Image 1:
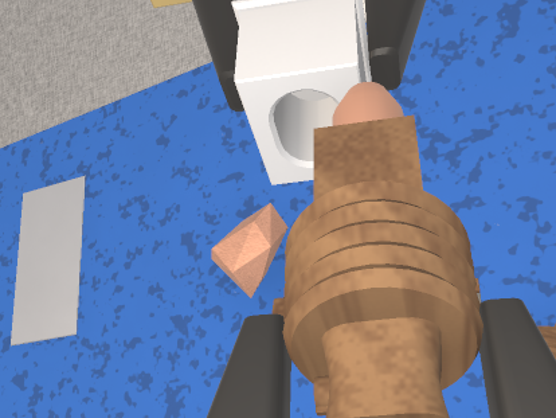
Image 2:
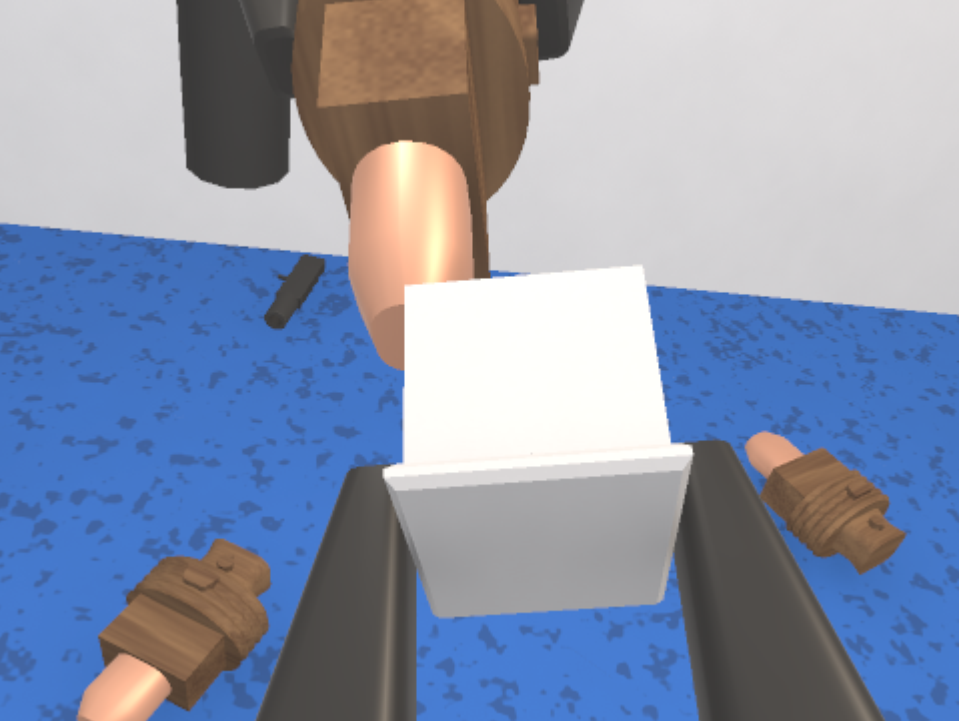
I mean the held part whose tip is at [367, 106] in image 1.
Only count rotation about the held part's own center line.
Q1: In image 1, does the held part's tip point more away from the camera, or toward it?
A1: away
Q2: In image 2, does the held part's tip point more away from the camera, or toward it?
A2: toward
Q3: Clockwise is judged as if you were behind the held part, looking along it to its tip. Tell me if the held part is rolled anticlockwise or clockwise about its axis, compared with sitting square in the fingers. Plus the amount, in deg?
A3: 3.4° anticlockwise
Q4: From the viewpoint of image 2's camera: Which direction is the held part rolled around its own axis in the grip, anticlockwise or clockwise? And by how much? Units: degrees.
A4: 3.4° clockwise
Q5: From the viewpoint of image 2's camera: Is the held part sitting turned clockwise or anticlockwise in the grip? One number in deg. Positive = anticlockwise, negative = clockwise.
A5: -3.4
